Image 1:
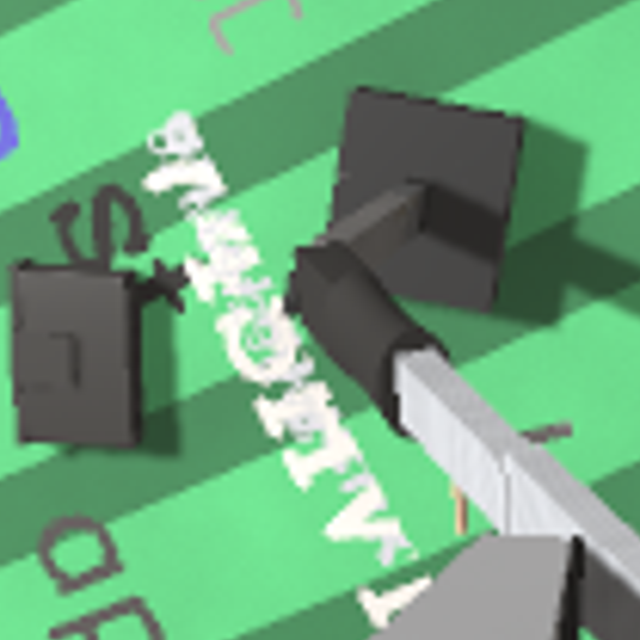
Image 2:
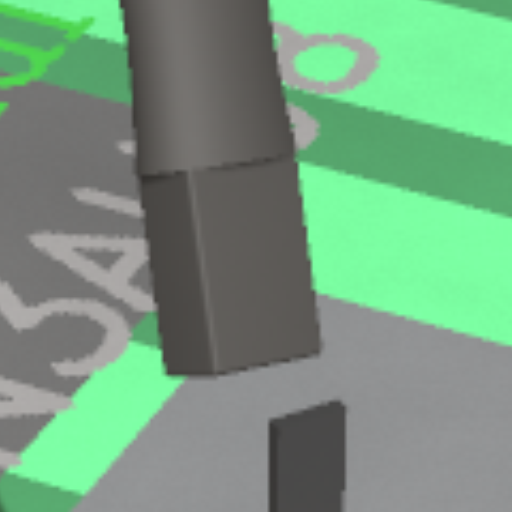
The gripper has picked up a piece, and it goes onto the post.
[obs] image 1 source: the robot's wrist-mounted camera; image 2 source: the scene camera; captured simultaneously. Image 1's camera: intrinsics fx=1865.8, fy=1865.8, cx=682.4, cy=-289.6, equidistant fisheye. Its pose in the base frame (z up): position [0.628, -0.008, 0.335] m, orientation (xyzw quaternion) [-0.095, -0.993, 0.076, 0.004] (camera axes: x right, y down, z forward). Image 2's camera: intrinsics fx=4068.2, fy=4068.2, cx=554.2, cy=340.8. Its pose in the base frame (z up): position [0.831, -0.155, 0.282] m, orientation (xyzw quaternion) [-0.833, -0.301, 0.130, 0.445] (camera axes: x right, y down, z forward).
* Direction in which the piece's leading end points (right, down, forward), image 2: [0.13, 0.99, 0.09]
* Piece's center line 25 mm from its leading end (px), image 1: (392, 360)
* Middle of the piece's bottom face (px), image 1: (319, 282)
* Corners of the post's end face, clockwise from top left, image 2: (269, 419), (337, 399), (346, 408), (278, 429)
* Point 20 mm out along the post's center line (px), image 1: (250, 324)
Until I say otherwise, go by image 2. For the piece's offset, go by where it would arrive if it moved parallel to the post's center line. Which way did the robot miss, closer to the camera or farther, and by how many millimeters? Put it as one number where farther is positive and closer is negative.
+2 mm
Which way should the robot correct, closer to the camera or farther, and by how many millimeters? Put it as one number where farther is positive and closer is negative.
-2 mm
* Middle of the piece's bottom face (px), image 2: (244, 366)
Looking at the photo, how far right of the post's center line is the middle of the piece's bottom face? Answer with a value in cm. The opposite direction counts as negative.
-0.4
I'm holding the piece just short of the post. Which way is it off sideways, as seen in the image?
Left.
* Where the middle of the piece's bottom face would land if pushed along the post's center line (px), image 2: (244, 397)
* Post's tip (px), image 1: (289, 296)
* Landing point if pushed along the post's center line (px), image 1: (323, 278)
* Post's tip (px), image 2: (308, 414)
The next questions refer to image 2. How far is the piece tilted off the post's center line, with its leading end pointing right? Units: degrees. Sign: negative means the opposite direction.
8.5
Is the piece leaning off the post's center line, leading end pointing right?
Yes
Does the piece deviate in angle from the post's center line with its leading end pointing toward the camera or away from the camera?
Toward
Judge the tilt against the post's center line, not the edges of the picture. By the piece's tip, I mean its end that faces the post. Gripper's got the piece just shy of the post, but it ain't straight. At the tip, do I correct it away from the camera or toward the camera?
Away
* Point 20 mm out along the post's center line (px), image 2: (313, 170)
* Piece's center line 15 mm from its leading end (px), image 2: (215, 151)
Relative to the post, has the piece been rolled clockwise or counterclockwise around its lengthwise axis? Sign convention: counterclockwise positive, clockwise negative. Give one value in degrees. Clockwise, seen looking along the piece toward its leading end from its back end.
14.3
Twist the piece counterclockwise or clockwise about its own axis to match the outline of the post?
Clockwise
